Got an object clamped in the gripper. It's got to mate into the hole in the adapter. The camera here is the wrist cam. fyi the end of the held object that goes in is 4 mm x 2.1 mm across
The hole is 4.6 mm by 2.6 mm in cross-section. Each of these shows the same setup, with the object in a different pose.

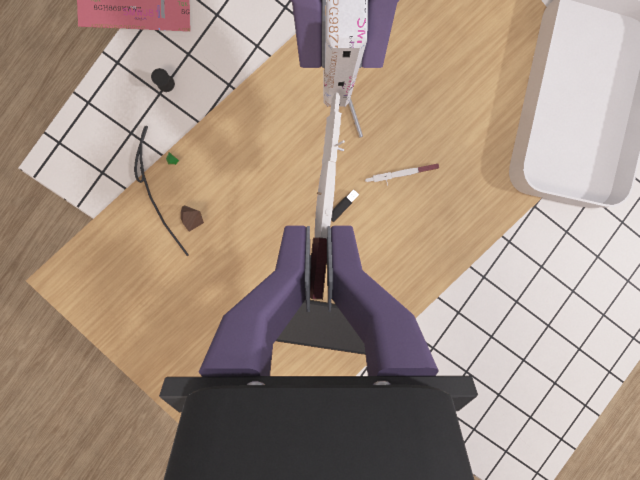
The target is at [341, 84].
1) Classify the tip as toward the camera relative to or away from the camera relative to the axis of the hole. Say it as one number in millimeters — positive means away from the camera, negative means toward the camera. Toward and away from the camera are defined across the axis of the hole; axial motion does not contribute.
0
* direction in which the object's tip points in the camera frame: [0.10, -0.99, 0.07]
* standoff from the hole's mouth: 4 mm

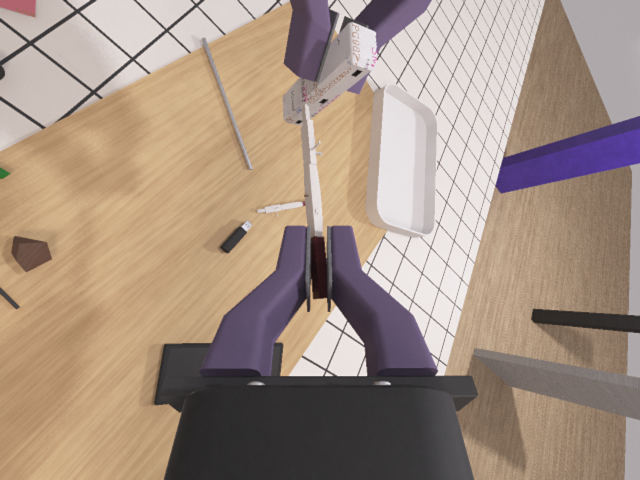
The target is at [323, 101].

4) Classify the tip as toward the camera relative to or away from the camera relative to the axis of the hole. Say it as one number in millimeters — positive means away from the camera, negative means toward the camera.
-6
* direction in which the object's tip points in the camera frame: [-0.08, -0.97, 0.21]
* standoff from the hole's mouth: 4 mm

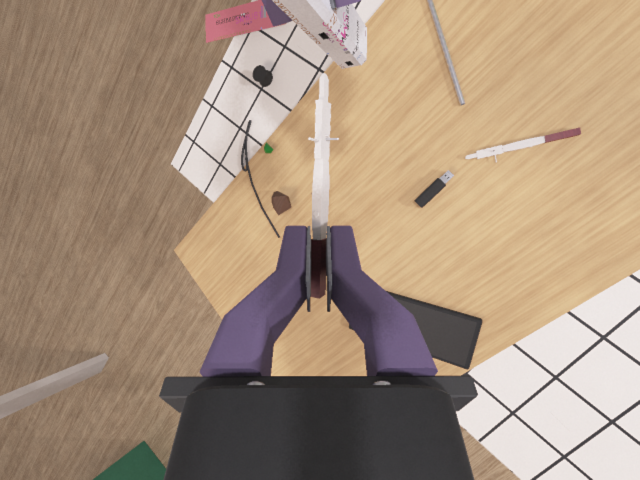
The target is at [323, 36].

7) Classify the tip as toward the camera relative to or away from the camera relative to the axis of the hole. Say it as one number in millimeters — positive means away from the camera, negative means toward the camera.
3
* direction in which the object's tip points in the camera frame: [0.03, -0.98, -0.20]
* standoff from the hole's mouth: 13 mm

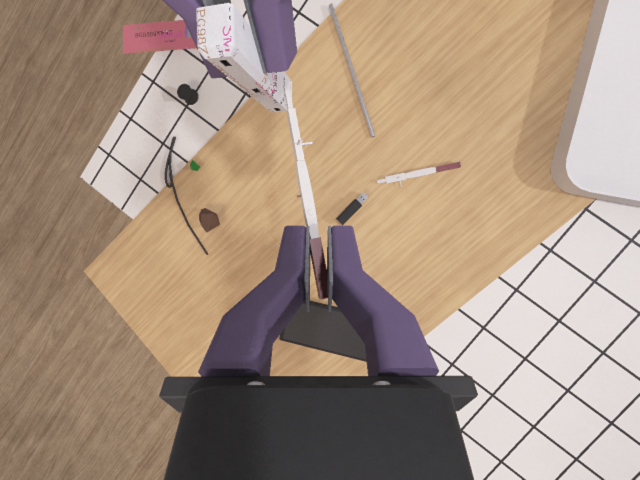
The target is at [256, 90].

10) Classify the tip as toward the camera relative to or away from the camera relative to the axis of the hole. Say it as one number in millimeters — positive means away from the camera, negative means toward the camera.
-6
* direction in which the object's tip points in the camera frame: [-0.18, -0.98, 0.00]
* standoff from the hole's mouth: 1 mm

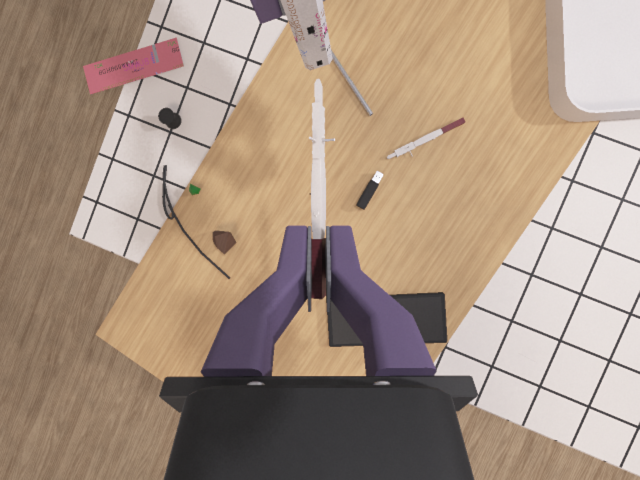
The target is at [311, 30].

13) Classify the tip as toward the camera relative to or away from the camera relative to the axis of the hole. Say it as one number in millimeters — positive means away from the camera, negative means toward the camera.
3
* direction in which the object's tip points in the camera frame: [0.00, -0.99, -0.10]
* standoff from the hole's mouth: 18 mm

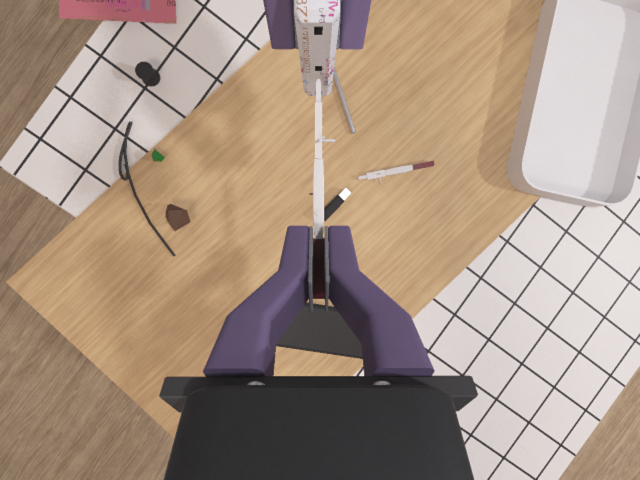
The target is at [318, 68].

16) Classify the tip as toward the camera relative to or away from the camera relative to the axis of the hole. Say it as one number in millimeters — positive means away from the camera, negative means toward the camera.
0
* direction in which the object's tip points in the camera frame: [0.00, -0.99, -0.10]
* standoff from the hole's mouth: 5 mm
